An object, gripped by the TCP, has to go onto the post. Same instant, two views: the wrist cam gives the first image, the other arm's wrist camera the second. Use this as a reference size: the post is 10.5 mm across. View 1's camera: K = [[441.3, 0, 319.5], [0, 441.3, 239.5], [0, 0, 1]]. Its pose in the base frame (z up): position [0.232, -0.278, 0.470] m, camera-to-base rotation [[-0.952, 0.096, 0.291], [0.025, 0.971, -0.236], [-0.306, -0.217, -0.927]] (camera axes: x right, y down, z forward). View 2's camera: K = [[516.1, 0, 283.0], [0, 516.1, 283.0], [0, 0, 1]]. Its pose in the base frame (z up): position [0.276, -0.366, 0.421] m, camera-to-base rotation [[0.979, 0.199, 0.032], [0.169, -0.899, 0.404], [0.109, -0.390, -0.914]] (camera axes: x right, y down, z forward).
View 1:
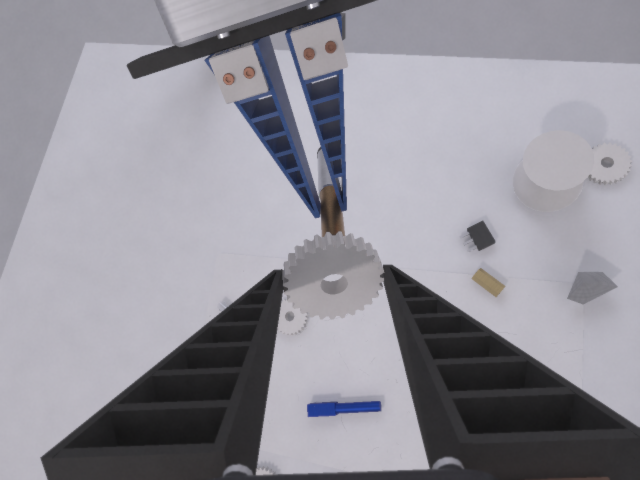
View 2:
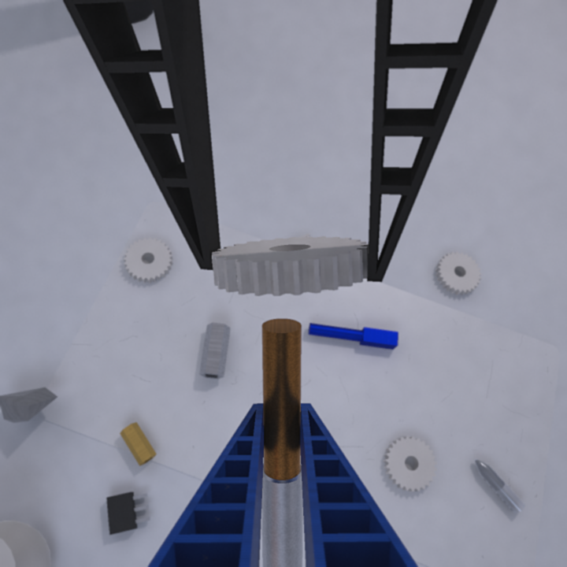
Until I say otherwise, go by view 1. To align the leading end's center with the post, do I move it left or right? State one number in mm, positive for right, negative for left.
2

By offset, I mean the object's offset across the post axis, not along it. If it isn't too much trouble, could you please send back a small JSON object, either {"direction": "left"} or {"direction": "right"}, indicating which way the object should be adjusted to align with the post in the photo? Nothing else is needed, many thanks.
{"direction": "right"}

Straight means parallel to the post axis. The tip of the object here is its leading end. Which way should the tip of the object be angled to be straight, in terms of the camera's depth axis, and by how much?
Away from the camera, 4°

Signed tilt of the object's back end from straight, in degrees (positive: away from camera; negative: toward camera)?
+4°

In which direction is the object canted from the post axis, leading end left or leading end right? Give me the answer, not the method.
left

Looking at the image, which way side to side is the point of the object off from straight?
Left

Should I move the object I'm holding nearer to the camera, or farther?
I should move it nearer.

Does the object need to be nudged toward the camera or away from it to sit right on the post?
Toward it
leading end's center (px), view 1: [331, 271]
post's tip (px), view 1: [333, 244]
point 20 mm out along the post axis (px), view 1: [336, 273]
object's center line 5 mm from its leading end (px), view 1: [333, 279]
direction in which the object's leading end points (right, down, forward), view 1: [-0.10, -0.60, 0.79]
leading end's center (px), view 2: [291, 276]
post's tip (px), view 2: [281, 325]
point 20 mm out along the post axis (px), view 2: [281, 251]
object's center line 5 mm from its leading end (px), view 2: [290, 258]
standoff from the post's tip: 12 mm
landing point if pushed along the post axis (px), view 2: [291, 318]
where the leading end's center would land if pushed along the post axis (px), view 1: [330, 254]

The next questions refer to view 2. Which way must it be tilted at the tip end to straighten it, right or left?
left
